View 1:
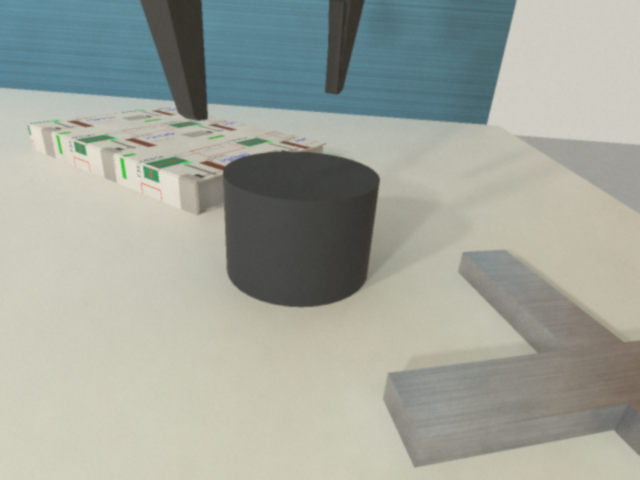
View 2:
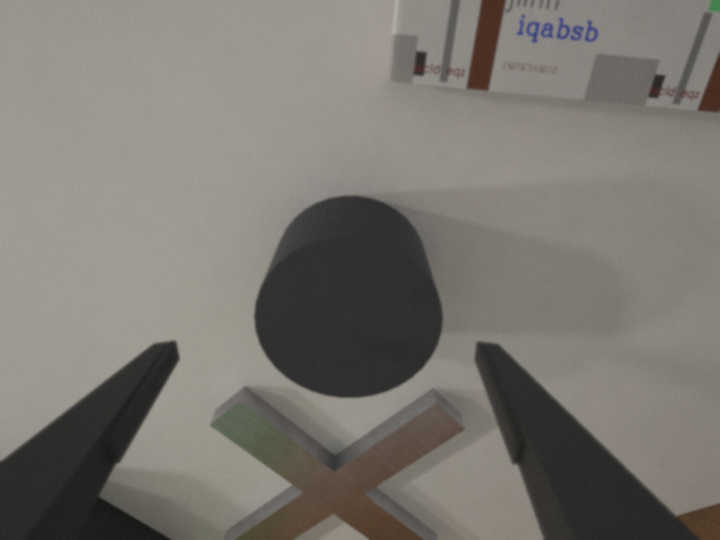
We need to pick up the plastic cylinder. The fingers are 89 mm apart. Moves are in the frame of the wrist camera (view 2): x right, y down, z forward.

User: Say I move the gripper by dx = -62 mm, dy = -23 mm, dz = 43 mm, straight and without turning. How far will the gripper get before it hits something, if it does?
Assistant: About 46 mm
